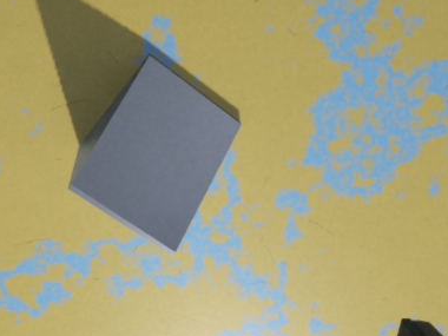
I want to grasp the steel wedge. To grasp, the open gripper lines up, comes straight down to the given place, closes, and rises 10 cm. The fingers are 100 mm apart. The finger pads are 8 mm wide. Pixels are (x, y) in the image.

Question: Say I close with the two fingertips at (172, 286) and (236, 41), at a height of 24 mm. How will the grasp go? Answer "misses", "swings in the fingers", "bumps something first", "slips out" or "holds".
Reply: slips out
